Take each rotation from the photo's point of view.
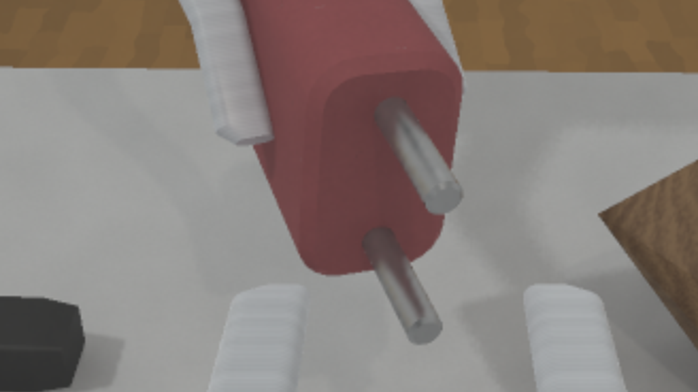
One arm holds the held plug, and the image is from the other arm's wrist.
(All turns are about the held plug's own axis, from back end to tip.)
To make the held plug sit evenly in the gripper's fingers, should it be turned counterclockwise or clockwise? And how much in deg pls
4 deg counterclockwise

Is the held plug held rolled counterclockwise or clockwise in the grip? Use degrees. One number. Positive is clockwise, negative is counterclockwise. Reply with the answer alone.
4
